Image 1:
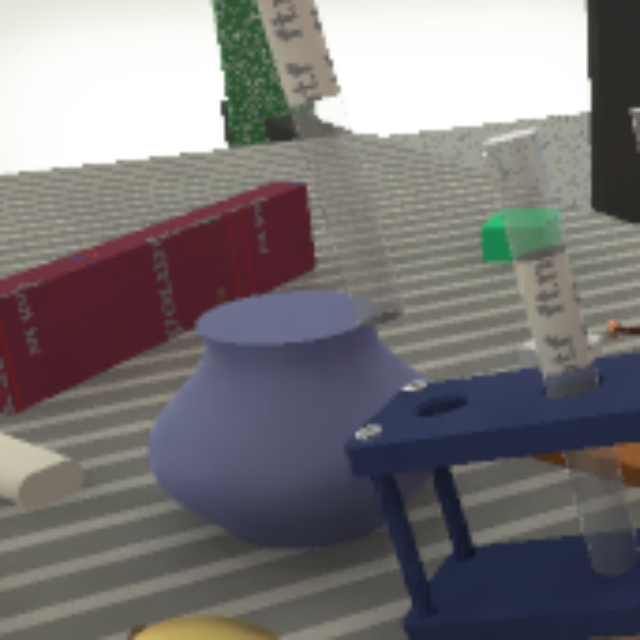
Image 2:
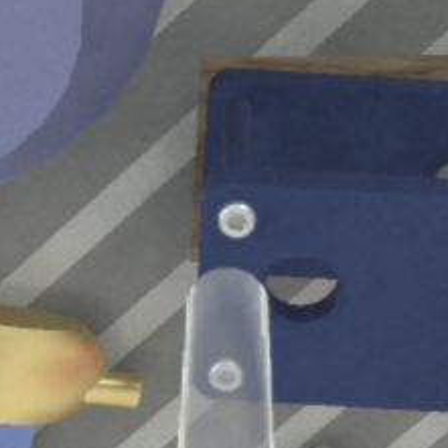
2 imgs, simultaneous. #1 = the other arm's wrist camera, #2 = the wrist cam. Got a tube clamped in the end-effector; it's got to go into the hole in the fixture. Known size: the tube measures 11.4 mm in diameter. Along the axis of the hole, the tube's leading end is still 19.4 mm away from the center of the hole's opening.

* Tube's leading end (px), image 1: (382, 318)
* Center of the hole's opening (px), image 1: (441, 404)
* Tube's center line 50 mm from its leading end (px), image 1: (313, 94)
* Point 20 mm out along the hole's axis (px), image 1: (416, 319)
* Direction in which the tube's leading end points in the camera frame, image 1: [0.22, 0.90, 0.37]
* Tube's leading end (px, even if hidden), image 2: (227, 300)
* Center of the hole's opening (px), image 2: (303, 292)
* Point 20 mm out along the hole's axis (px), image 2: (308, 360)
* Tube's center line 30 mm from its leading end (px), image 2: (226, 420)
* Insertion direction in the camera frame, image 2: [0.00, -0.49, 0.87]
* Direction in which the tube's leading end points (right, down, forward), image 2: [0.00, -0.49, 0.87]
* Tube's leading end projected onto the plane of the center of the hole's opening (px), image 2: (228, 238)
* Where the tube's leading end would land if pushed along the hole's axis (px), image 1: (406, 397)
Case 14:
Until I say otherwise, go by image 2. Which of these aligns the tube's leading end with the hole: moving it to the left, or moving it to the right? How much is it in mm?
Right, 11.2 mm
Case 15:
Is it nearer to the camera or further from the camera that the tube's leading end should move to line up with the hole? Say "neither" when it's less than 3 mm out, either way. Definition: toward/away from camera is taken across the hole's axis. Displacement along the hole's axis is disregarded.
Further
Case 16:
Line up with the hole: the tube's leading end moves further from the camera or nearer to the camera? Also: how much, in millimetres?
Further, 10.1 mm
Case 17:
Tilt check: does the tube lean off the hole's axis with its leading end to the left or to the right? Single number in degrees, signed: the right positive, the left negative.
0.0
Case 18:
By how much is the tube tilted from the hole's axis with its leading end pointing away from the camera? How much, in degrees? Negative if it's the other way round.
0.0
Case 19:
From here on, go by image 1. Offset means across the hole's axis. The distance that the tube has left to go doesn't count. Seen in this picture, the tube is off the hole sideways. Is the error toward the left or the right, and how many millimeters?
Toward the left, 7.2 mm
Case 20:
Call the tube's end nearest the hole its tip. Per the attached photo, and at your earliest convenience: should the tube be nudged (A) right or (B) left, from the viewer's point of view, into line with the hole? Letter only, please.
A
